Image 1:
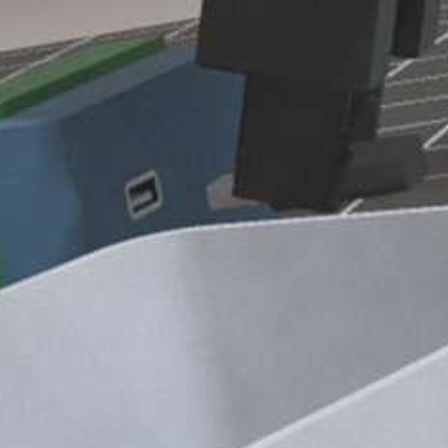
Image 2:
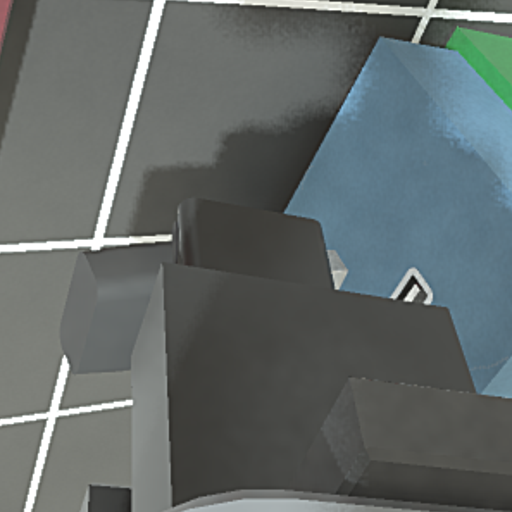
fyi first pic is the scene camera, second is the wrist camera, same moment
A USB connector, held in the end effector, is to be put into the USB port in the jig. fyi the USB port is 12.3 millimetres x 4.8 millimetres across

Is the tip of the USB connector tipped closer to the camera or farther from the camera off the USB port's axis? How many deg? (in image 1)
Closer, 6°

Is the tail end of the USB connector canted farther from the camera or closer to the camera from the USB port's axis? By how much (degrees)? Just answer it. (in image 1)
Farther, 6°

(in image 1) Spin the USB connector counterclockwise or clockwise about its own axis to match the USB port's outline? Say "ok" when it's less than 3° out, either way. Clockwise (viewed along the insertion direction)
ok

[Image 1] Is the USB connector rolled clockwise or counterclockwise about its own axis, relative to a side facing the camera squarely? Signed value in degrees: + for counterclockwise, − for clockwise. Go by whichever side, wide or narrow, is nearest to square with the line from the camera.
9

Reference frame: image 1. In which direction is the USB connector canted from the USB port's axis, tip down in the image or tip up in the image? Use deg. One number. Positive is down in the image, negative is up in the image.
1

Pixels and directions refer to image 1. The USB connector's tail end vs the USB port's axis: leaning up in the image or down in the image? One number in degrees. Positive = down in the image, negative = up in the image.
-1

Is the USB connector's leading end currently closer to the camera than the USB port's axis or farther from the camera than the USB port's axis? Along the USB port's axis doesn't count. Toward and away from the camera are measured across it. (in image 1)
Closer

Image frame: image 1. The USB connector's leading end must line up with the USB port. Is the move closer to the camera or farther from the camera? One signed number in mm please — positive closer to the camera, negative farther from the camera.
-4

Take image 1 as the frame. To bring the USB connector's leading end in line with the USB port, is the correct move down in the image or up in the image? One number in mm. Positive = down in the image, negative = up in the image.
-2

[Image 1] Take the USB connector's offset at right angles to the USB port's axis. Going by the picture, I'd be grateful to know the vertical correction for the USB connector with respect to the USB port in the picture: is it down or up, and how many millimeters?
Up, 2 mm
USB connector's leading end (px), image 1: (216, 193)
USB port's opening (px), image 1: (143, 194)
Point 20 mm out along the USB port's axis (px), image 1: (241, 181)
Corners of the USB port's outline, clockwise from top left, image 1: (127, 189), (154, 175), (159, 200), (132, 214)
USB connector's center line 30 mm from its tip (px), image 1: (373, 168)
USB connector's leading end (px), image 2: (327, 289)
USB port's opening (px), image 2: (401, 312)
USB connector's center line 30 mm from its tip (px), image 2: (134, 308)
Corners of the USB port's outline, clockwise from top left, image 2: (413, 273), (428, 295), (390, 350), (376, 328)
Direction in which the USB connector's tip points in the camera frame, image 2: [0.86, -0.08, 0.50]
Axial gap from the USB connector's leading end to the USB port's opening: 17 mm
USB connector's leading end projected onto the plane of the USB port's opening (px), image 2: (412, 288)
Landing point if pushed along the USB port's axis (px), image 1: (135, 204)
